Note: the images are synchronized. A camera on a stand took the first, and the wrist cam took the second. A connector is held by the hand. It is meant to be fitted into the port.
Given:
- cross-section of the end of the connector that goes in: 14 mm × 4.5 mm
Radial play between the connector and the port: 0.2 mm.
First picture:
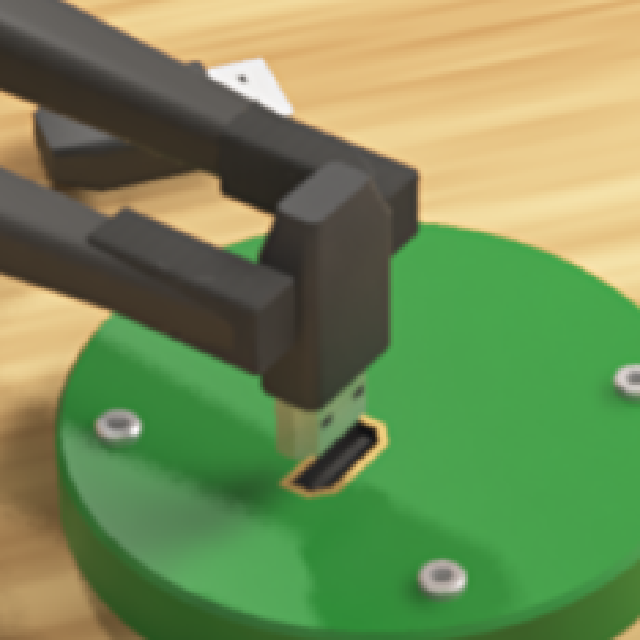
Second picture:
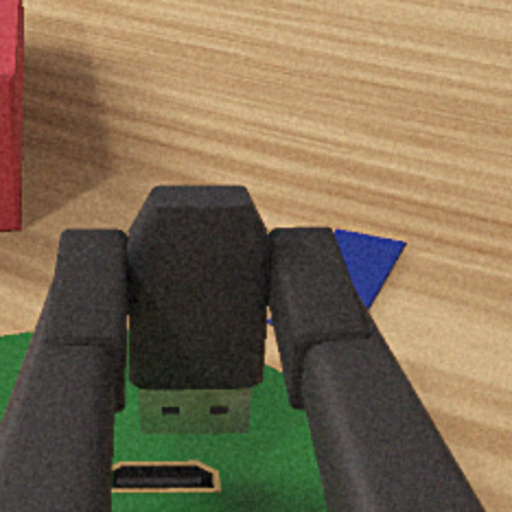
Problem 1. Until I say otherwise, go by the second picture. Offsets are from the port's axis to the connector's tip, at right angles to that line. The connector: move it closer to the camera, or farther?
Closer
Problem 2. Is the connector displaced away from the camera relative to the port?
Yes
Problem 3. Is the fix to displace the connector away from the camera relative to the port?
No
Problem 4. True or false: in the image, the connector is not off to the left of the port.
True
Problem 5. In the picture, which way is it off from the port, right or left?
right
